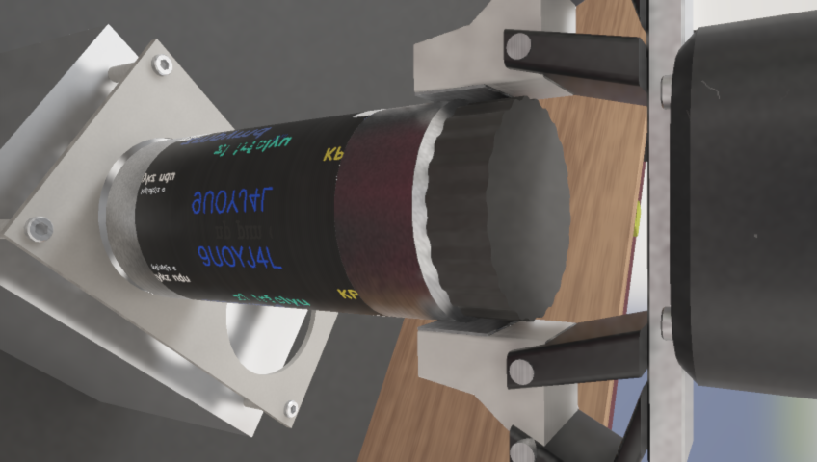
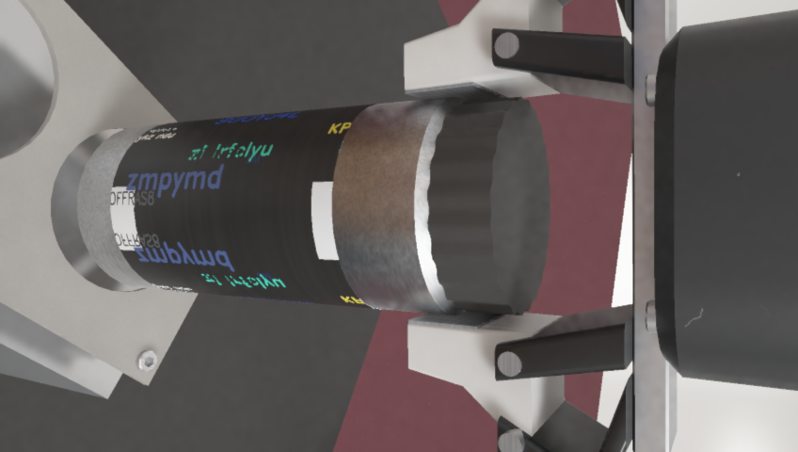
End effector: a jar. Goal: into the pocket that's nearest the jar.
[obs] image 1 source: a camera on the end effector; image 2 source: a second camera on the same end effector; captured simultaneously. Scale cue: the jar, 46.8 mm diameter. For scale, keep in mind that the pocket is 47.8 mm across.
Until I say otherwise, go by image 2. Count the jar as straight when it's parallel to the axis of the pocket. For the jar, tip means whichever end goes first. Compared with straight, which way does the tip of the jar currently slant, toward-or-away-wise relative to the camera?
Toward the camera

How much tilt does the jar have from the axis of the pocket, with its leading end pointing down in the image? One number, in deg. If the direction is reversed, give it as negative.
-1

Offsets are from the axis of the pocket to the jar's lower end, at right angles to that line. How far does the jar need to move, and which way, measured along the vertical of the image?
0.8 mm toward the bottom

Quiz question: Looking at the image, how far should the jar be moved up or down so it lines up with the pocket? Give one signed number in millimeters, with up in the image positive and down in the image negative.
-0.8 mm

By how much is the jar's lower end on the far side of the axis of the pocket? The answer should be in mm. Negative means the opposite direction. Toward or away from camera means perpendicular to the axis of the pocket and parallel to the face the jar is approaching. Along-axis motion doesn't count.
1.8

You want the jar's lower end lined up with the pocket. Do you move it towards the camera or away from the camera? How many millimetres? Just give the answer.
Towards, 1.8 mm

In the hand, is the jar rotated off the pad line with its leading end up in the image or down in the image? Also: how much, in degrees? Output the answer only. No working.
Up, 1°
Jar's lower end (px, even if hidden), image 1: (176, 219)
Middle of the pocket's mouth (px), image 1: (172, 216)
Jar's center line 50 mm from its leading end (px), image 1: (302, 215)
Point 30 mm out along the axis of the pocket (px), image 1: (244, 215)
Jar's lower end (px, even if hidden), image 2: (147, 207)
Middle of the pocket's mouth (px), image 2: (132, 210)
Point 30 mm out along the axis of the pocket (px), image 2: (204, 209)
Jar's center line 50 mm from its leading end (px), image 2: (284, 207)
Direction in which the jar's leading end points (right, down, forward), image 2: [-0.89, -0.01, 0.46]
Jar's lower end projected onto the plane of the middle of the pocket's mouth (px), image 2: (137, 207)
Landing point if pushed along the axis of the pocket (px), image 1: (167, 219)

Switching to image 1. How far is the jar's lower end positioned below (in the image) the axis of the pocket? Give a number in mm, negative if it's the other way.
0.8

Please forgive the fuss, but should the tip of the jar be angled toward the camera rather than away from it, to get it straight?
Yes

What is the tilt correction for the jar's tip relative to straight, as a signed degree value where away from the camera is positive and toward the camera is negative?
-3°
